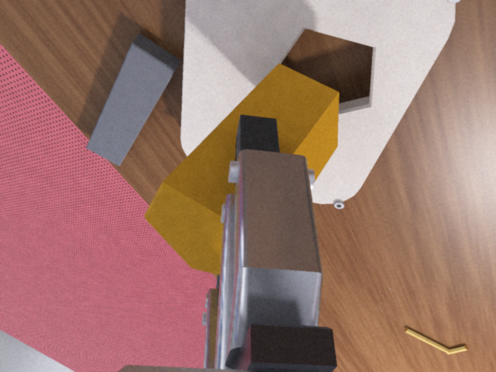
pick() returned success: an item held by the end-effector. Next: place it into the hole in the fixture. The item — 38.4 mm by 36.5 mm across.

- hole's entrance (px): [324, 78]
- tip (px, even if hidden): [298, 110]
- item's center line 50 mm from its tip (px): [229, 196]
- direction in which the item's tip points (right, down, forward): [0.50, -0.64, 0.58]
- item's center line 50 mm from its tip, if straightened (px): [273, 213]
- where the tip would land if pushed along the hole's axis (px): [303, 91]

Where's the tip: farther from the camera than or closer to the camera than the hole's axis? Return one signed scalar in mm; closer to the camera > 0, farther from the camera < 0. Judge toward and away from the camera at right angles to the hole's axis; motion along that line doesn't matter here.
-8

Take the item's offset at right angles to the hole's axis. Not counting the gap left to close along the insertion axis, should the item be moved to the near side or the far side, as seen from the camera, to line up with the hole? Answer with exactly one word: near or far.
near

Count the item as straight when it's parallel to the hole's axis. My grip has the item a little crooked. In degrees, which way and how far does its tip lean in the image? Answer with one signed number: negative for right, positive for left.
-17°
